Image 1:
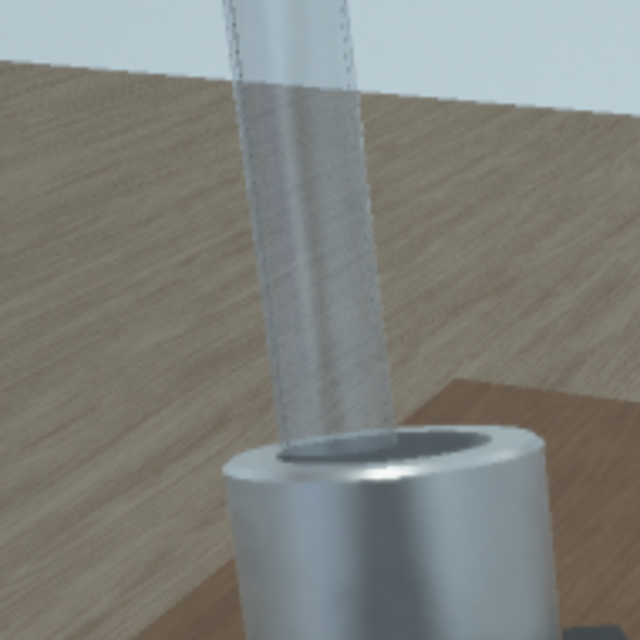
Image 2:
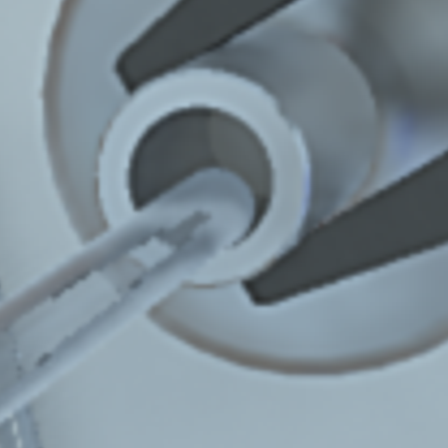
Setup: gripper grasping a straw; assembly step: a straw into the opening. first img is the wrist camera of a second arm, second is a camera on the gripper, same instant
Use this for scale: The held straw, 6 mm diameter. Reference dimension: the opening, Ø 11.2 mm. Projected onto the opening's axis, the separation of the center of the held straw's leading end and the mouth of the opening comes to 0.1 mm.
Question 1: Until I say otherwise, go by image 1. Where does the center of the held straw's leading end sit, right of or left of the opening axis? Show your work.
Tip at (339, 447), opening at (385, 446)
Gap along the axis ≈ 0.1 mm
Pushed straight in, it lands at (339, 450)
Its miss has a component of 45.8 px left
Scale that way ≈ 19.45 px/mm
Offset = 45.8 / 19.45 = 2.4 mm
=> left
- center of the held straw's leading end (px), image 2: (215, 207)
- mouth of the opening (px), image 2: (200, 180)
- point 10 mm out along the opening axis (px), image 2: (171, 199)
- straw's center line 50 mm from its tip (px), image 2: (53, 322)
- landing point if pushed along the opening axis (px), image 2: (215, 207)
